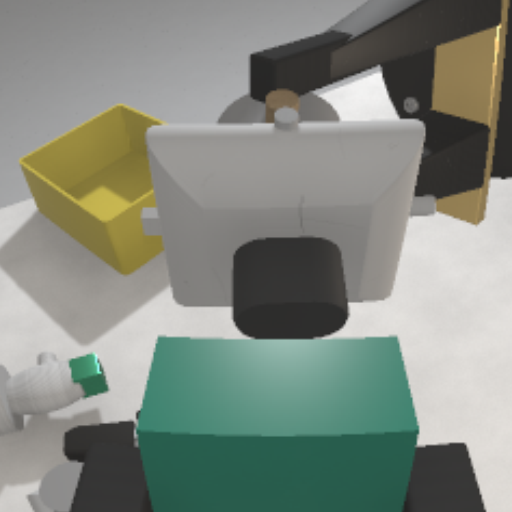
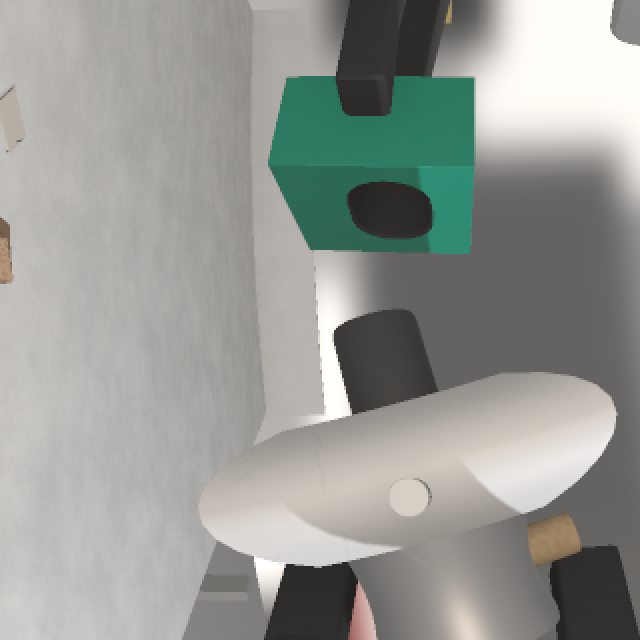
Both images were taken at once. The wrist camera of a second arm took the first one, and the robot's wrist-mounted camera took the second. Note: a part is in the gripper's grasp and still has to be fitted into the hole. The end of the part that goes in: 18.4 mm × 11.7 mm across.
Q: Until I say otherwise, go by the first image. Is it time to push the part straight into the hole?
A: No. Swing the part's tail end 2° right and 18° farther from the camera, pivoting on its tip. Shift the part 0.0013 m left and 0.0007 m closer to the camera. Then push it straight in.
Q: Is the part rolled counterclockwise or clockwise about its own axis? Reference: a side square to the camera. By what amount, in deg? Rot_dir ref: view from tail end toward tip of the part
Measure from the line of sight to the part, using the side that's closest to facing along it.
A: 3° counterclockwise
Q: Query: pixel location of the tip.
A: (291, 322)
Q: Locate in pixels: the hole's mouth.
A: (283, 407)
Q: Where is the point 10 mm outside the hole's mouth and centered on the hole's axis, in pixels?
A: (283, 358)
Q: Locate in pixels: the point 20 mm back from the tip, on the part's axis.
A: (285, 227)
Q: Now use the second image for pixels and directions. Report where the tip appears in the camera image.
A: (376, 330)
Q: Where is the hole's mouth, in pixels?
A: (390, 213)
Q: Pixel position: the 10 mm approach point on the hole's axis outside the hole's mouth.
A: (386, 272)
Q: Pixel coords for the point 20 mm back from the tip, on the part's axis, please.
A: (415, 466)
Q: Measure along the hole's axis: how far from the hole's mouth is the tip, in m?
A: 0.0194 m
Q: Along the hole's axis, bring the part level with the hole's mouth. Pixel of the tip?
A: (385, 208)
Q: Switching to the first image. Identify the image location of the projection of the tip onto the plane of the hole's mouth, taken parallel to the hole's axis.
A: (294, 410)
